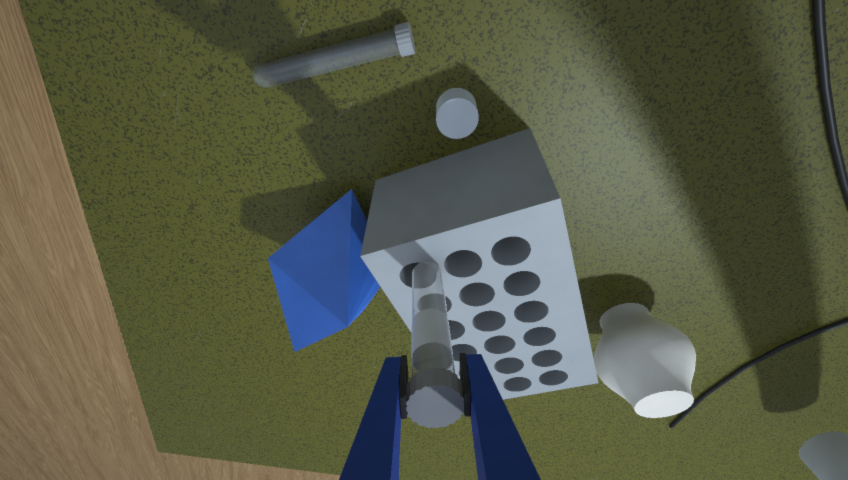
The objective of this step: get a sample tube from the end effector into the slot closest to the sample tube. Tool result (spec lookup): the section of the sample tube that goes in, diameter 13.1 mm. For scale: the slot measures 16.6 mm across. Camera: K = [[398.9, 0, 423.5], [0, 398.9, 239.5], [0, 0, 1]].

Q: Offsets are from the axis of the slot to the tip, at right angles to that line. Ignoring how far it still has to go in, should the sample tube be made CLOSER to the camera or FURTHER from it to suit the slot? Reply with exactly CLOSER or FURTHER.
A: FURTHER

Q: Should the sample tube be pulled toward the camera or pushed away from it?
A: pushed

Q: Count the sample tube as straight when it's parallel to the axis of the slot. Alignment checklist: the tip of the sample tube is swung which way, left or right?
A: left

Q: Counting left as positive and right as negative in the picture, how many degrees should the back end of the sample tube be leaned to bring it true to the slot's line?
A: 2°

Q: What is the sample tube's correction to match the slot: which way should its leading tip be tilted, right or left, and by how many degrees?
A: Right, 2 degrees

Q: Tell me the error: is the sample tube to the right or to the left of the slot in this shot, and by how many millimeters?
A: To the right, 3.9 millimeters

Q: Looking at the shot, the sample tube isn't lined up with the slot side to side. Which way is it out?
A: Right

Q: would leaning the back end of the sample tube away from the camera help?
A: yes
